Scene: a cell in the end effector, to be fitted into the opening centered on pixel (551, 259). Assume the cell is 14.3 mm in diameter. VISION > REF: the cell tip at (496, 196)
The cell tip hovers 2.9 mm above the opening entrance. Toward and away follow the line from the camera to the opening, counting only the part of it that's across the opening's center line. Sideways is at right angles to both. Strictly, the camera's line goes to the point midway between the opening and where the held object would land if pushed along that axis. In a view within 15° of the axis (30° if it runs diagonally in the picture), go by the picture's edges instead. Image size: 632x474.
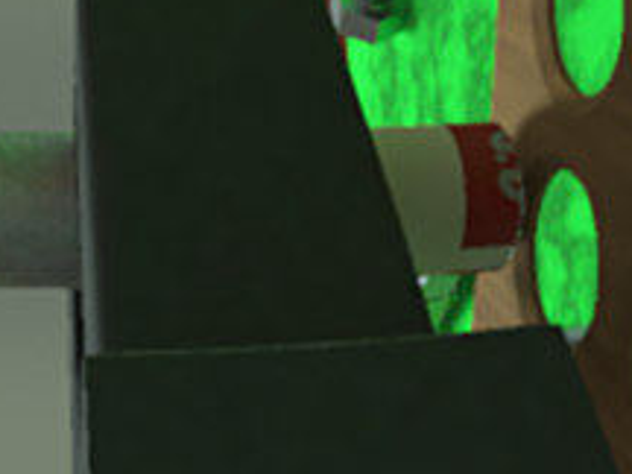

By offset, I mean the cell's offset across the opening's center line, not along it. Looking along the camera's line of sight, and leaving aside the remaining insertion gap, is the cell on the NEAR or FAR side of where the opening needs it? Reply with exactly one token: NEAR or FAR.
FAR
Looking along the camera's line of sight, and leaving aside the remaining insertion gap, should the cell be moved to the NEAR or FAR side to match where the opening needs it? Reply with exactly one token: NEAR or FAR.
NEAR
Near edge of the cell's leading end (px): (524, 191)
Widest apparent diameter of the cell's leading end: 150 px
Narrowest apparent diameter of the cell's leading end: 53 px
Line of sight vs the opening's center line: 67°
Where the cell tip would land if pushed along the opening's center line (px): (524, 194)
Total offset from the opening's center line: 9 mm
